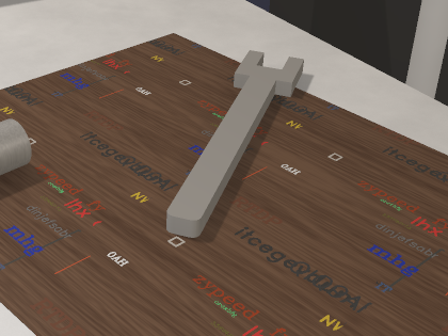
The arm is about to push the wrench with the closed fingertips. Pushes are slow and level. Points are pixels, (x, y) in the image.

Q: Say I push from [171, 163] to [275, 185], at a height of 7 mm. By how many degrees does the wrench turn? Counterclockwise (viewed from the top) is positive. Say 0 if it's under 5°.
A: 27
